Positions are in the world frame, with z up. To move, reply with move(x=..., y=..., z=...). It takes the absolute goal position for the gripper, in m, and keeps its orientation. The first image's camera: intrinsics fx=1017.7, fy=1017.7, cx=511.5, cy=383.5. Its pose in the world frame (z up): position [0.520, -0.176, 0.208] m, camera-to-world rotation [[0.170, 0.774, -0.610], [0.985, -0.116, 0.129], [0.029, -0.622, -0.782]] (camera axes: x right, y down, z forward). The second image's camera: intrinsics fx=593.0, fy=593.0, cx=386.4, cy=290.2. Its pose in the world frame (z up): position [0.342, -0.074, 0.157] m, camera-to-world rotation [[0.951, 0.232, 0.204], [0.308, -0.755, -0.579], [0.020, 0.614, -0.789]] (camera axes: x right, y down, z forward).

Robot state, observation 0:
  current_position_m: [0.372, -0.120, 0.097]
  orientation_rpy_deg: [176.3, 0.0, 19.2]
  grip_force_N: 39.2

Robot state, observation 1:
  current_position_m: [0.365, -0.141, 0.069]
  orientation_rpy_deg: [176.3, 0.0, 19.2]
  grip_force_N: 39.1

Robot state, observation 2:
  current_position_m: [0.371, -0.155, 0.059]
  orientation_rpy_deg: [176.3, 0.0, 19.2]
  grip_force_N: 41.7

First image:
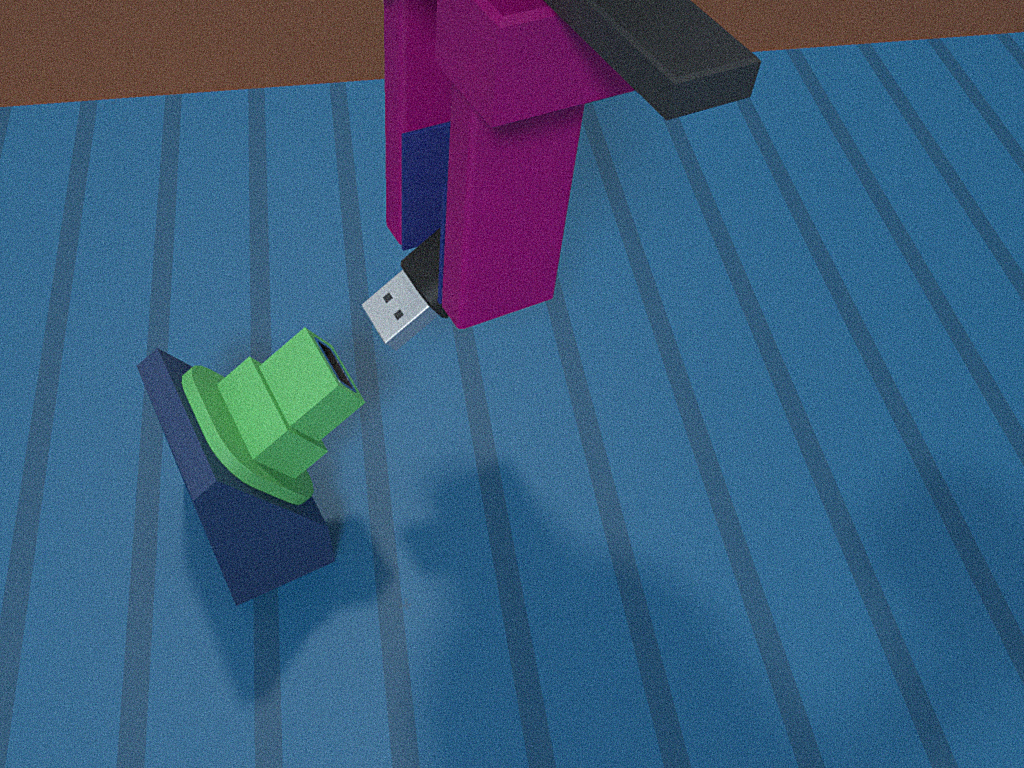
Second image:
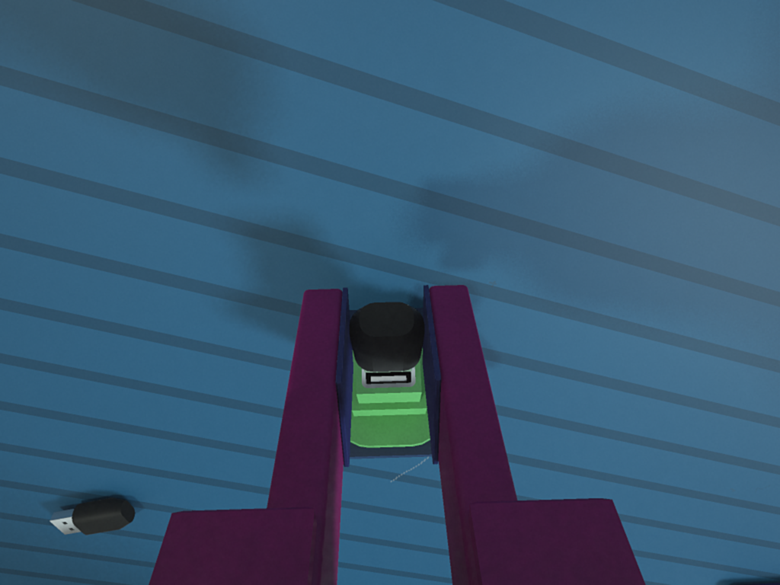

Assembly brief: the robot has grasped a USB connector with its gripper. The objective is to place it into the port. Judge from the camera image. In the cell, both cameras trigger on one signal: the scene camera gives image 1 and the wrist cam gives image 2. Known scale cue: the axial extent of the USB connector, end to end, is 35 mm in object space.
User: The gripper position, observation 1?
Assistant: [0.365, -0.141, 0.069]
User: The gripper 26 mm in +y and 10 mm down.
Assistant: move(x=0.371, y=-0.129, z=0.049)
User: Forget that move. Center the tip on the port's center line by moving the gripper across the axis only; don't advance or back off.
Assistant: move(x=0.371, y=-0.155, z=0.059)
